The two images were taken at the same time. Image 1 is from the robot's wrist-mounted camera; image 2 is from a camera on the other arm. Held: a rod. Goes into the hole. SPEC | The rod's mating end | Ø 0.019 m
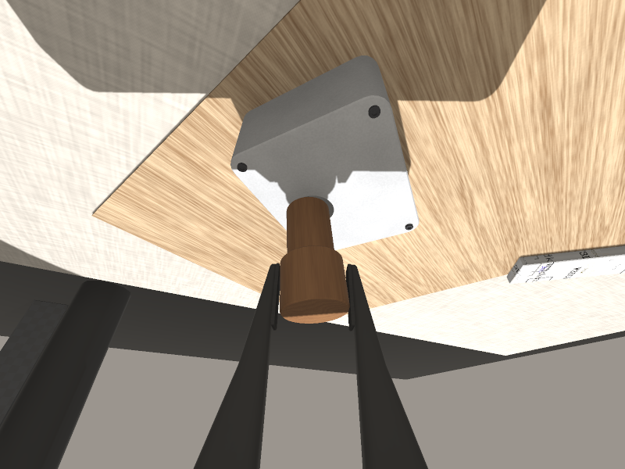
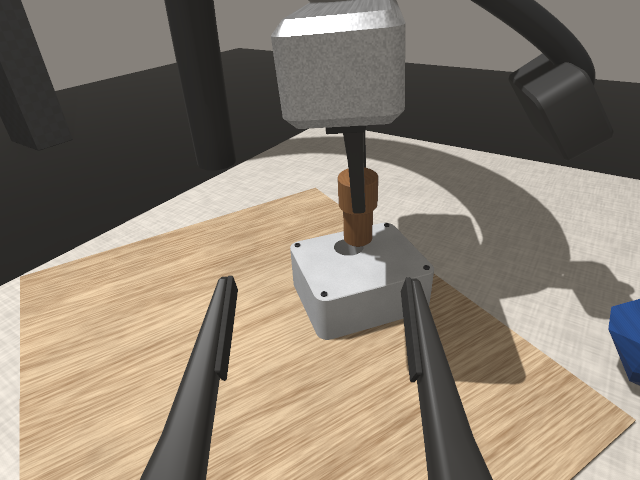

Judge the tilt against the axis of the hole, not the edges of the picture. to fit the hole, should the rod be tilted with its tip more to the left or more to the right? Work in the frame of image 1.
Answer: right
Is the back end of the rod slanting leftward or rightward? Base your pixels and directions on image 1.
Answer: It slants rightward.
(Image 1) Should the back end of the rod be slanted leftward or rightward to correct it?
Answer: It should be slanted leftward.
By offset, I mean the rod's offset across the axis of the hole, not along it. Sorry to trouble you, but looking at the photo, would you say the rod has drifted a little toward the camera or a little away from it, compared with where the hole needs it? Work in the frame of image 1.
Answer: toward
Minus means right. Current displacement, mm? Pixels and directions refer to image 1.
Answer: 2.7 mm
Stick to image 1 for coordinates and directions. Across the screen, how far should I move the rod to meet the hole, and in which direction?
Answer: 2.7 mm to the right
